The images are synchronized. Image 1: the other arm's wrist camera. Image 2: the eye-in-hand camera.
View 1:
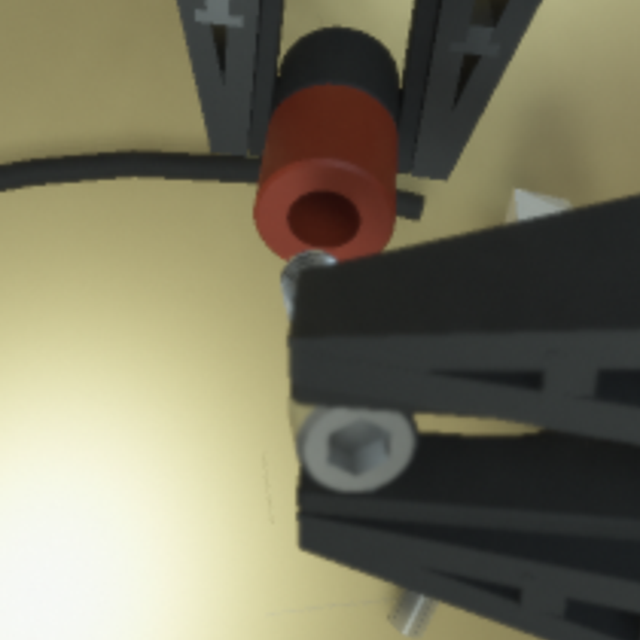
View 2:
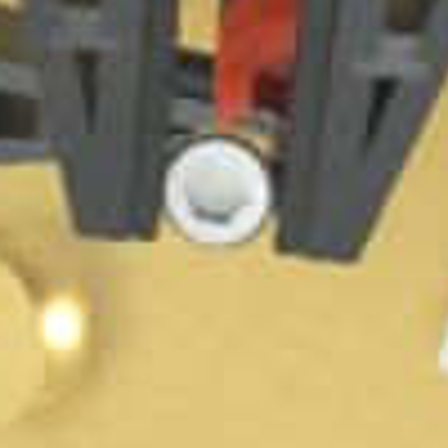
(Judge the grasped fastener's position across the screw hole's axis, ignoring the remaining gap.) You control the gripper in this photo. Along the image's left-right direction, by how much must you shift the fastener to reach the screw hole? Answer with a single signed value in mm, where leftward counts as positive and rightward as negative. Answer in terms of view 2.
-2.6 mm

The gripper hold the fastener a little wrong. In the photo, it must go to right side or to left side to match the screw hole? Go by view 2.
Right side

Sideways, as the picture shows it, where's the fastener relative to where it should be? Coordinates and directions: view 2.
Too far left

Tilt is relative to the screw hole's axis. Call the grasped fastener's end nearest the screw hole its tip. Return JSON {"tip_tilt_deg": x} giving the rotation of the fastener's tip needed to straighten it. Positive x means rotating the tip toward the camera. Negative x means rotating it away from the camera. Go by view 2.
{"tip_tilt_deg": 14}

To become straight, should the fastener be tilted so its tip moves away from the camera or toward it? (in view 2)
It should be tilted so its tip moves toward the camera.

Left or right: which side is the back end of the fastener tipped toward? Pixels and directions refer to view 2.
Left

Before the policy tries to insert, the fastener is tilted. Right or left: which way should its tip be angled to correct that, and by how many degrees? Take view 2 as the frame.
Left, 7 degrees

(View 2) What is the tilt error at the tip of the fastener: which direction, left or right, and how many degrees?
Right, 7°
